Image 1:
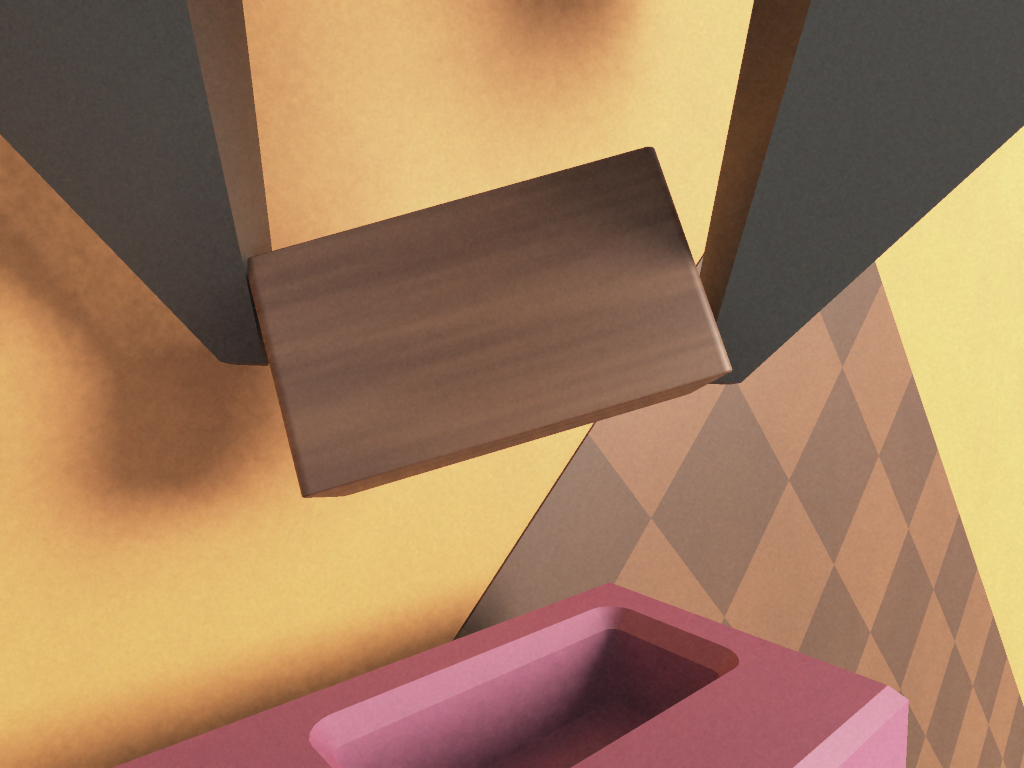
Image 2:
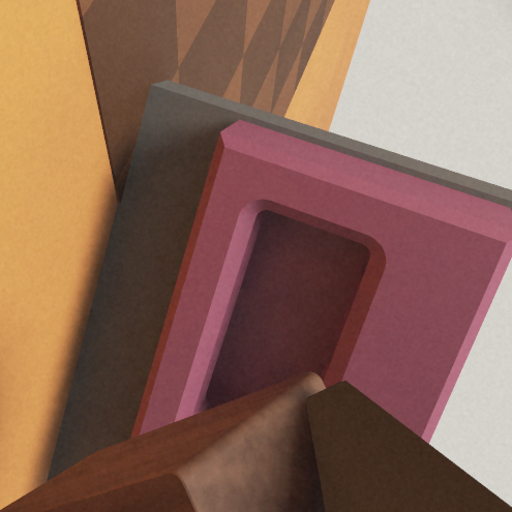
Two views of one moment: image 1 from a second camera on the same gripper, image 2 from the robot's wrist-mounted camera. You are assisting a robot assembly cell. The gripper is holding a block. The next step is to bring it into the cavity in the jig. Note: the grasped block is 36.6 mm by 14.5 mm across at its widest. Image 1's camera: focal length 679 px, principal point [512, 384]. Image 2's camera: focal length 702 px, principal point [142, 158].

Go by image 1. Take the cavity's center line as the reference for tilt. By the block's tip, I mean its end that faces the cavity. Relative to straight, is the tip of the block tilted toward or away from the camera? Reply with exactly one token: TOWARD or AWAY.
TOWARD
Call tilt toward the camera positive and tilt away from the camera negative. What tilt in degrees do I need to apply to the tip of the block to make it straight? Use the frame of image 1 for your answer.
-13°
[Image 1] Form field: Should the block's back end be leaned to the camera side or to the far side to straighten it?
The back end should be leaned 13° to the camera side.
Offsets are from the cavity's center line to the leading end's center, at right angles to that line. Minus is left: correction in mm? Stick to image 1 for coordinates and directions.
2.4 mm
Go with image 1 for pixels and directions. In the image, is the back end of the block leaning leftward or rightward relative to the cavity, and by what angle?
Leftward, 17°
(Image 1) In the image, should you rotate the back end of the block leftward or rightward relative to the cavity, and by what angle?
Rightward, 17°
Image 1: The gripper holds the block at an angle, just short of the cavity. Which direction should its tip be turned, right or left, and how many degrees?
Left, 17 degrees
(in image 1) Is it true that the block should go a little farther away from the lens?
Yes
